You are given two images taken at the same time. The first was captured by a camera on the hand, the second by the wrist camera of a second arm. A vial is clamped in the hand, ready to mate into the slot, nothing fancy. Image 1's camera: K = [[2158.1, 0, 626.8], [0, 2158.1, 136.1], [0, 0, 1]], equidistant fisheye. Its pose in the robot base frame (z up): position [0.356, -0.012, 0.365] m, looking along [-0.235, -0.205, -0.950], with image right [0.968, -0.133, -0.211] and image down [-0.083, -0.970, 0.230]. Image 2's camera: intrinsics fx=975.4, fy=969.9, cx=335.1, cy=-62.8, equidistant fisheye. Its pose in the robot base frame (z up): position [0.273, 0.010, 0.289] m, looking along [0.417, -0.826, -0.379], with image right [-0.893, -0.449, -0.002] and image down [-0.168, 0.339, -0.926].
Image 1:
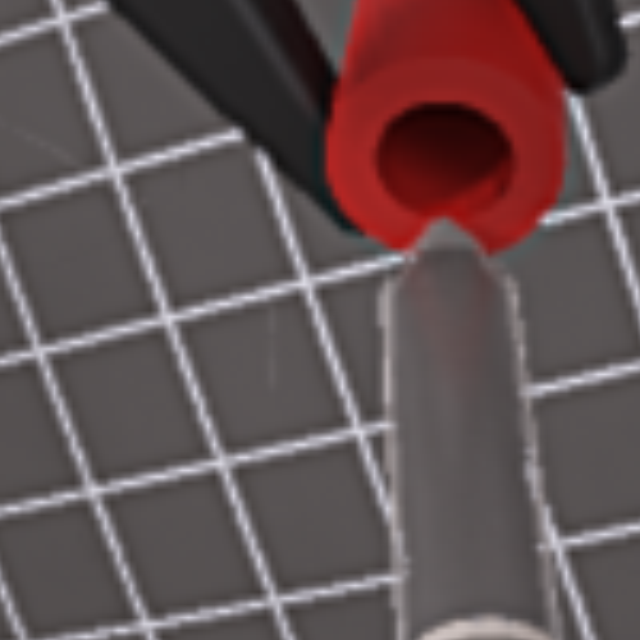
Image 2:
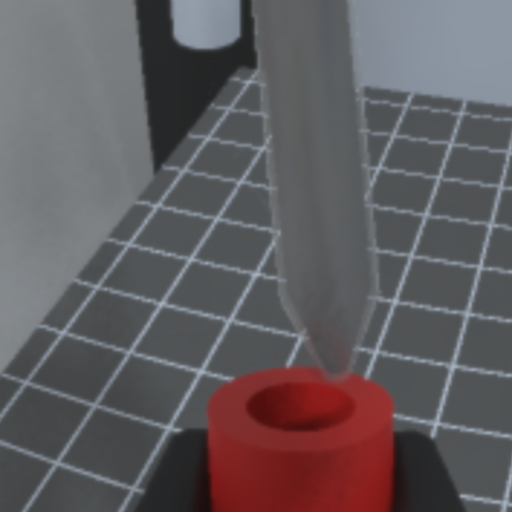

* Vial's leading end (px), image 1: (443, 232)
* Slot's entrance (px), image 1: (444, 161)
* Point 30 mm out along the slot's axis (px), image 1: (414, 409)
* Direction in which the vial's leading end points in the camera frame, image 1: [-0.12, -0.52, 0.84]
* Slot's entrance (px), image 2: (300, 405)
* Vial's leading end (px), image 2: (337, 377)
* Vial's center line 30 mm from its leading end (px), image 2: (311, 91)
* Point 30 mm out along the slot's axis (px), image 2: (297, 113)
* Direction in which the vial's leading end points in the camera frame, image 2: [0.08, 0.99, -0.06]
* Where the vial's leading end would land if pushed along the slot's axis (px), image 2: (337, 386)
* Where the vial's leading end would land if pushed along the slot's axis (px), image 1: (444, 224)
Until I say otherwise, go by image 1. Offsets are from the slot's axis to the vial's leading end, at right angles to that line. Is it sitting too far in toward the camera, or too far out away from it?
Too far out away from it
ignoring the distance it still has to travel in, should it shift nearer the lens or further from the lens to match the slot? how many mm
nearer the lens, 6 mm
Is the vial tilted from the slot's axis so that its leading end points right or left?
Left
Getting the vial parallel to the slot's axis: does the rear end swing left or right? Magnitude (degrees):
Left, 6 deg
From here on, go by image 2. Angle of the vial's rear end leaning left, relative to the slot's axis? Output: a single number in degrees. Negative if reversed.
5
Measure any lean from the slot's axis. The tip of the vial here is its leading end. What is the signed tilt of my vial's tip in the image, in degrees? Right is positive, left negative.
5°
